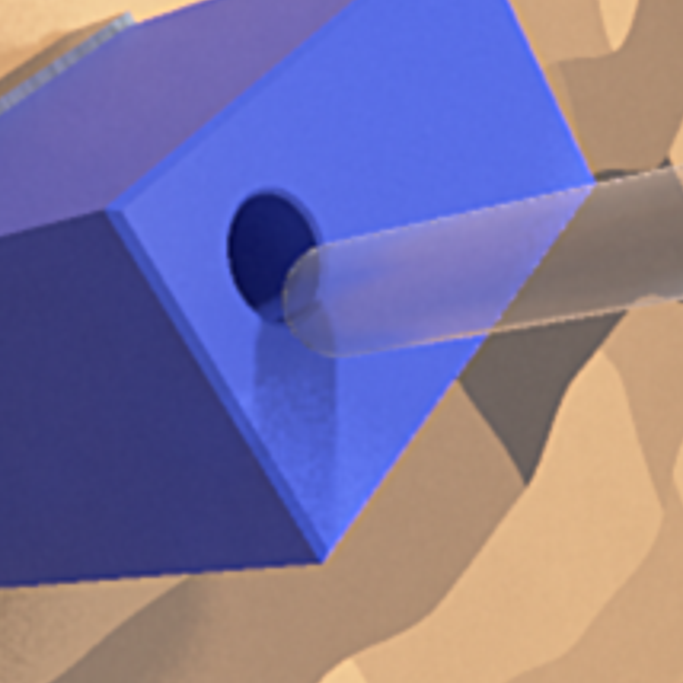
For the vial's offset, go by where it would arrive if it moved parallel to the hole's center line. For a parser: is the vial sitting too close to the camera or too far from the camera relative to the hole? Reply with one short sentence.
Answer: It is too far from the camera.

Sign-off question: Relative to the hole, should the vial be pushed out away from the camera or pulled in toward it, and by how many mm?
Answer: In toward the camera, 0.9 mm

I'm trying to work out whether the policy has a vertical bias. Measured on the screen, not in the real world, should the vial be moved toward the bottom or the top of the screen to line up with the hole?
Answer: Top
